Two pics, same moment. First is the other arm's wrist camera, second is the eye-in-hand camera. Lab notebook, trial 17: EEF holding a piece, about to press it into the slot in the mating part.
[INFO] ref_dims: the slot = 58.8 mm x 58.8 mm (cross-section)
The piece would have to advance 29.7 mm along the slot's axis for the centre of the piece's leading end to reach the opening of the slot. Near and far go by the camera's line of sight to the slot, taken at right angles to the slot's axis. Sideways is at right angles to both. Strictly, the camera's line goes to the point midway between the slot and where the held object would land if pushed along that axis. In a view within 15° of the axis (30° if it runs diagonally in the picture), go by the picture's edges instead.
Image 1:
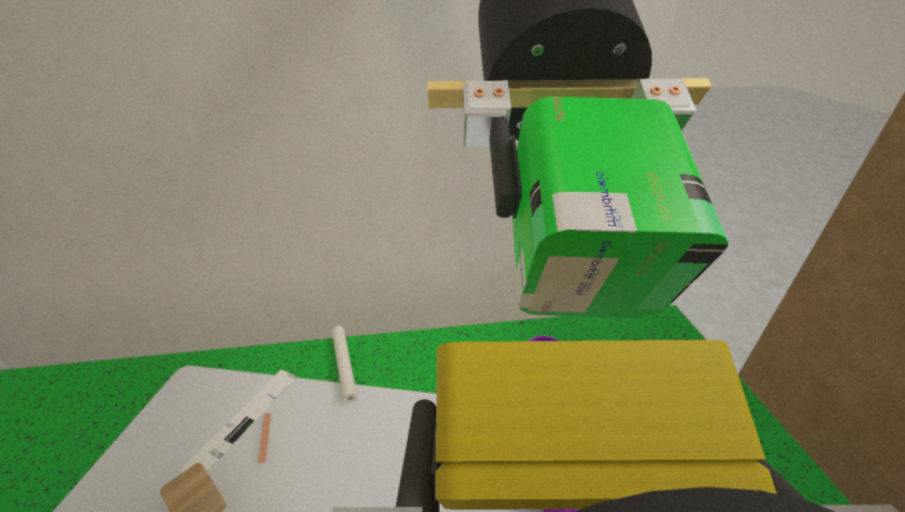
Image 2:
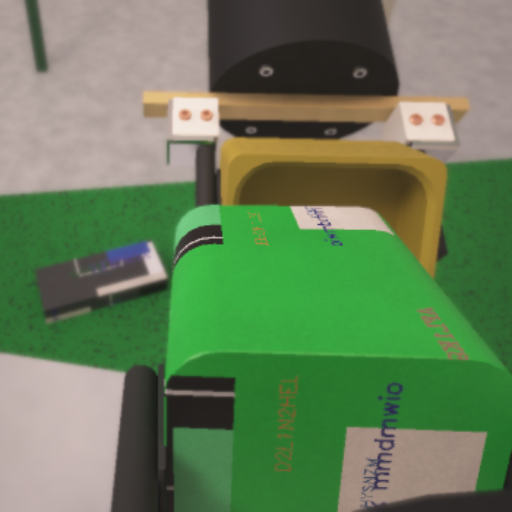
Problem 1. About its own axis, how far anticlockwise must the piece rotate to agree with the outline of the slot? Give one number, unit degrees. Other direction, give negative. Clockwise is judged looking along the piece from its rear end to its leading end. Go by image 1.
-1

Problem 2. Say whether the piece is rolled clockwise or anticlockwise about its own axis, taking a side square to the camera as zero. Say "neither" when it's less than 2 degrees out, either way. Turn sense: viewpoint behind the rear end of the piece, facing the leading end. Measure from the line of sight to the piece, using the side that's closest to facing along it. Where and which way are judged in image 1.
Anticlockwise

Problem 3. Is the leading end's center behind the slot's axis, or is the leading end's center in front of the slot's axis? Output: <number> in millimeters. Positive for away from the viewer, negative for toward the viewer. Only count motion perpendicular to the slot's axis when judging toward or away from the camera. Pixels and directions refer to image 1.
+7

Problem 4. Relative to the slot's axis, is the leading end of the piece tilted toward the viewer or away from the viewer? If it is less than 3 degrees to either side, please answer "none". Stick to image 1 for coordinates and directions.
Toward

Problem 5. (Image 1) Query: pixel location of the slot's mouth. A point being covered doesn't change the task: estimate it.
(554, 372)

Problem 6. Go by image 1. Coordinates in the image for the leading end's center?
(609, 281)

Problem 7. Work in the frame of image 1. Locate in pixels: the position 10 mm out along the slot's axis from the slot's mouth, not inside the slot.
(550, 339)

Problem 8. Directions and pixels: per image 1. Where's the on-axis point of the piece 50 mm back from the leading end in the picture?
(586, 172)

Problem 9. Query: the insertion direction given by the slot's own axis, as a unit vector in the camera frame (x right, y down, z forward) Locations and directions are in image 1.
[0.01, 0.88, -0.47]

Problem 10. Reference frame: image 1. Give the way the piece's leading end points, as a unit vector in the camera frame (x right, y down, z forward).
[-0.03, 0.83, -0.55]

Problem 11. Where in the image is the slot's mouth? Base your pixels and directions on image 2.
(329, 258)

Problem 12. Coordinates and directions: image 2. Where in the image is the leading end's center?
(277, 300)

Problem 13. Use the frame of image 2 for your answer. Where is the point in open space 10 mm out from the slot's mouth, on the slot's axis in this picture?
(338, 271)

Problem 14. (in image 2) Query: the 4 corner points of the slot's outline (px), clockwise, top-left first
(241, 166), (434, 171), (412, 345), (232, 339)

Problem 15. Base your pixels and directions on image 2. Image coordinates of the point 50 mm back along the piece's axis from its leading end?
(317, 447)

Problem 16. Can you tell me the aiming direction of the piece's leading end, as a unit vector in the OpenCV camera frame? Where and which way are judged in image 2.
[0.07, -0.30, 0.95]

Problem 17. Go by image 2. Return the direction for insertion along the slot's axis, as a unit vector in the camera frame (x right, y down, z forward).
[0.04, -0.21, 0.98]

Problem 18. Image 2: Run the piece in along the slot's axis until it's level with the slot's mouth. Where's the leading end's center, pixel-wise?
(260, 258)

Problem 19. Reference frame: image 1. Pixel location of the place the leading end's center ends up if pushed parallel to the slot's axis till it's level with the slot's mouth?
(628, 372)
